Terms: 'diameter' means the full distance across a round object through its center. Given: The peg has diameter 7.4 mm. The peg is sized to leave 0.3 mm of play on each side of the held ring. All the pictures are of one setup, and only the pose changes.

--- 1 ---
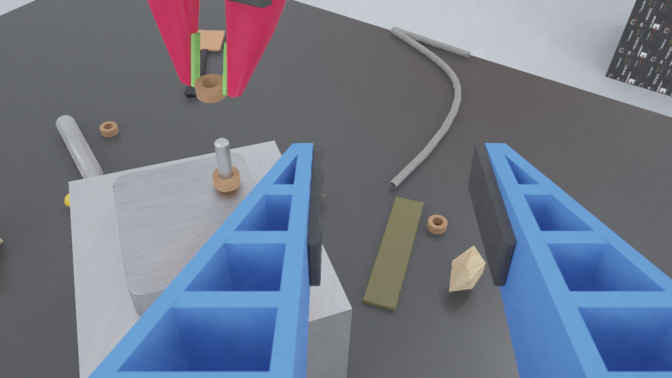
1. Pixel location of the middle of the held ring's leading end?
(212, 94)

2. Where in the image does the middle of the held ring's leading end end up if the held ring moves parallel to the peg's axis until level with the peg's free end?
(218, 141)

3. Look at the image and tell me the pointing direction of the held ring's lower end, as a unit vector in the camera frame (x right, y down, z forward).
[-0.01, 0.70, 0.72]

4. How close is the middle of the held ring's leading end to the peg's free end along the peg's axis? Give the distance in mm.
28.4 mm

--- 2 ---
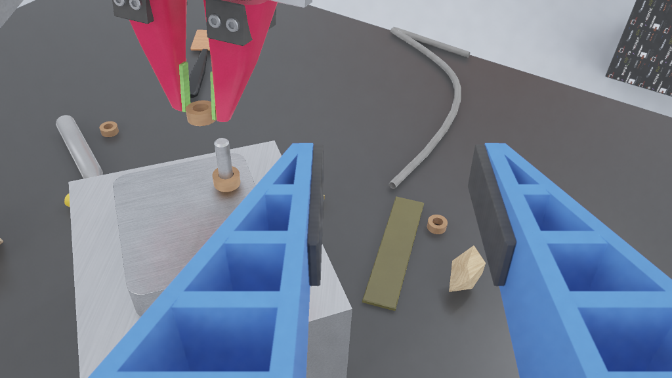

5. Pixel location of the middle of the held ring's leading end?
(202, 119)

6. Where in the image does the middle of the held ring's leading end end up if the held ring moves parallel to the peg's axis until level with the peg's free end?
(205, 137)

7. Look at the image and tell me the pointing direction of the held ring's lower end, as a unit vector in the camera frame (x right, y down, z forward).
[-0.01, 0.80, 0.60]

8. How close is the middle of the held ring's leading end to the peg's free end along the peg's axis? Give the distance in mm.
11.8 mm

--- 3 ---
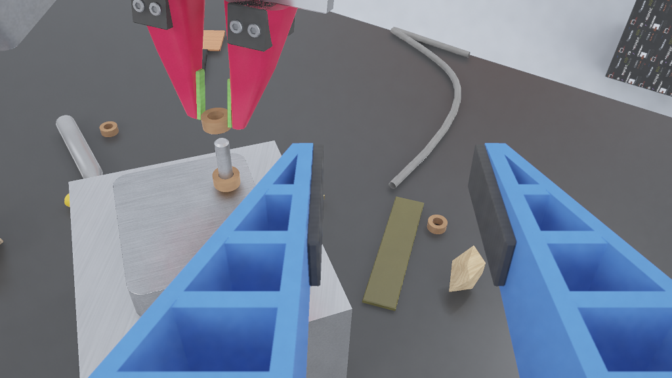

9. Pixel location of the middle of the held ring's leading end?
(217, 126)

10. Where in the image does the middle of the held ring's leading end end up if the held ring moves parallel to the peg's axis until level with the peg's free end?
(219, 142)

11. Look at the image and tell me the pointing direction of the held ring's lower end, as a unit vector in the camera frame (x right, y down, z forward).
[0.01, 0.77, 0.64]

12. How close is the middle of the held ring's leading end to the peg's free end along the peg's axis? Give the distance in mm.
10.1 mm

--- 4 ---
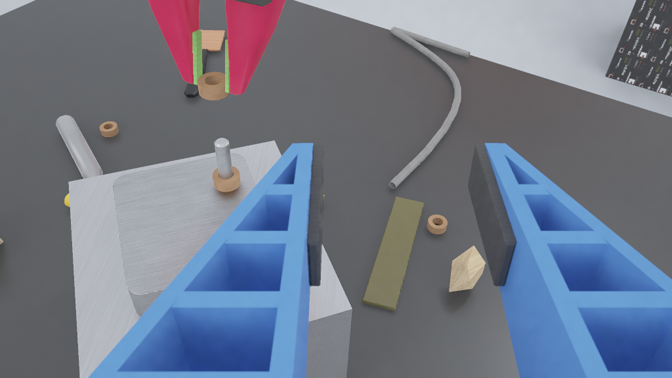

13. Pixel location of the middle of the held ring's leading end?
(214, 92)

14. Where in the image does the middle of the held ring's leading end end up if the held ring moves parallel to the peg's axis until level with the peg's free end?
(221, 141)

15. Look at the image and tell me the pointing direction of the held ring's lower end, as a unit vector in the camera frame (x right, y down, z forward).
[-0.04, 0.72, 0.69]

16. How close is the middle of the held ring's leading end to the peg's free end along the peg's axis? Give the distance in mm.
29.4 mm

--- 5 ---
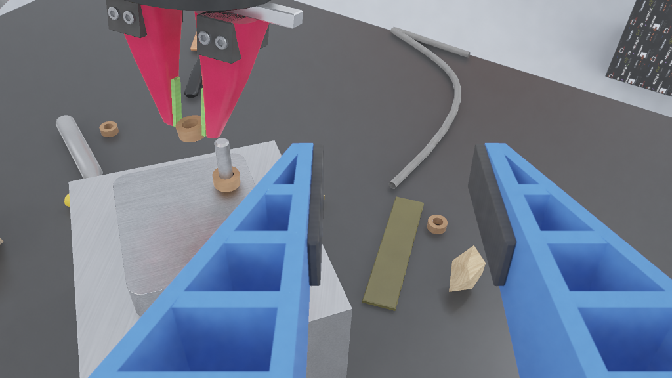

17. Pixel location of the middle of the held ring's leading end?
(193, 134)

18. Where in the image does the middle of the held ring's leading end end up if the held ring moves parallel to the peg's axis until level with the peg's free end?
(195, 142)

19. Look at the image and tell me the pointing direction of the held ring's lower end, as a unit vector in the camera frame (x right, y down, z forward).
[0.10, 0.74, 0.66]

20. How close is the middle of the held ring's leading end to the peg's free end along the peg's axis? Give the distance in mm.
5.1 mm

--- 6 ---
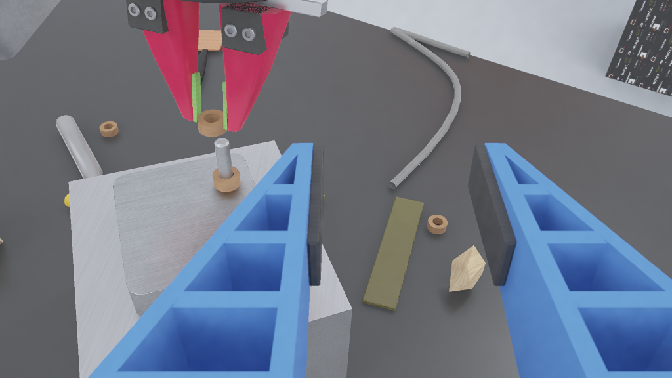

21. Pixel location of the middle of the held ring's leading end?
(213, 128)

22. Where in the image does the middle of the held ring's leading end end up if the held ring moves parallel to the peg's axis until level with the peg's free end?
(215, 140)

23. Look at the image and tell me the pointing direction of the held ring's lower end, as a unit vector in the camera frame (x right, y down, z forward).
[-0.04, 0.73, 0.68]

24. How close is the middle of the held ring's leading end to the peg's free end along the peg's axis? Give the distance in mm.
7.8 mm
